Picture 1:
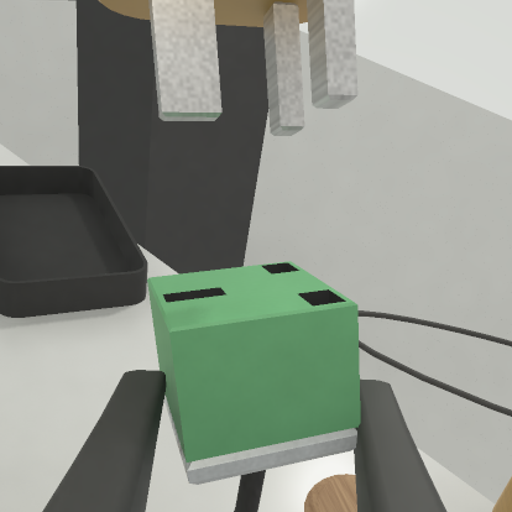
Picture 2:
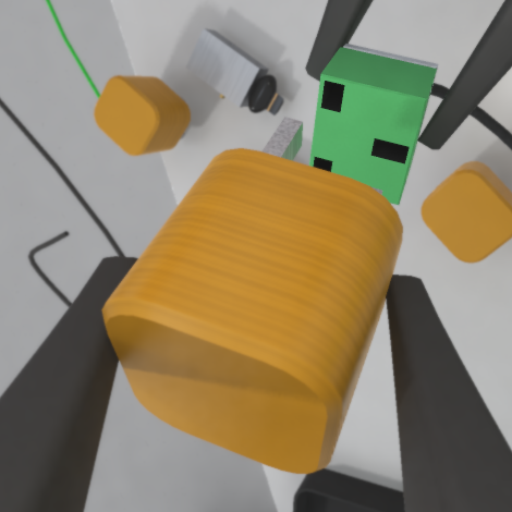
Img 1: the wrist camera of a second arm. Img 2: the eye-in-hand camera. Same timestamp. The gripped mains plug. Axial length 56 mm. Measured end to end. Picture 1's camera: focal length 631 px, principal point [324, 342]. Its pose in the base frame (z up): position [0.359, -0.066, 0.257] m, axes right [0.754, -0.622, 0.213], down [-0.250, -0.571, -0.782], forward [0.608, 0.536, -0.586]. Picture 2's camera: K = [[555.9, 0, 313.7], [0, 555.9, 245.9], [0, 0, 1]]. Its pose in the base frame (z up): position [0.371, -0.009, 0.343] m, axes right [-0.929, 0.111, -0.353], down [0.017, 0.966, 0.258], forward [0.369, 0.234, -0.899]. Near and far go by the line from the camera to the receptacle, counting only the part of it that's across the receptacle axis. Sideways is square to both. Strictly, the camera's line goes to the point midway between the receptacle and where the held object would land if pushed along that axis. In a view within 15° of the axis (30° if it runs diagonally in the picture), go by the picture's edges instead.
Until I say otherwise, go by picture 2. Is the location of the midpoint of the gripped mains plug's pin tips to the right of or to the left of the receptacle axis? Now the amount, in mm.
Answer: 2.5 mm left
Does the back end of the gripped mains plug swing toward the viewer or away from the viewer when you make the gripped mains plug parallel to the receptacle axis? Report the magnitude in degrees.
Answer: 10 deg toward
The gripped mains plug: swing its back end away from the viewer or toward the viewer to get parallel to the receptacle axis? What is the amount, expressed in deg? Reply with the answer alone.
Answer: 10 deg toward
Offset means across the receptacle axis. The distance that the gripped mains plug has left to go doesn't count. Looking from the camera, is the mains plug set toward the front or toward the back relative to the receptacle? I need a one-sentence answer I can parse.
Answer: It is set toward the front.
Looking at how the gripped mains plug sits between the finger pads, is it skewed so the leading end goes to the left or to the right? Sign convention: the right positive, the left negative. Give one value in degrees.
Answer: 20
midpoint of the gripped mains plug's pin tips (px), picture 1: [244, 119]
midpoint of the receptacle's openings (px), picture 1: [241, 288]
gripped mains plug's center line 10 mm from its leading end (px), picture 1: [239, 44]
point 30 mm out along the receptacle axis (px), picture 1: [223, 85]
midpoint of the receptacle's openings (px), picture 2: [361, 144]
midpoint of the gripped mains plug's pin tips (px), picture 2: [332, 180]
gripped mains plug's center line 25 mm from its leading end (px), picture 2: [290, 262]
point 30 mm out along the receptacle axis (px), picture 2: [331, 208]
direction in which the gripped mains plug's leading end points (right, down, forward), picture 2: [0.34, -0.71, 0.61]
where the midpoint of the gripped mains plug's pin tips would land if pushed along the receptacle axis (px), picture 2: [358, 129]
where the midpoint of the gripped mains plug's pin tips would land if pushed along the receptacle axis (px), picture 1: [258, 292]
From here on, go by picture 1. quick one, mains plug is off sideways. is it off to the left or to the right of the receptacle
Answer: to the right
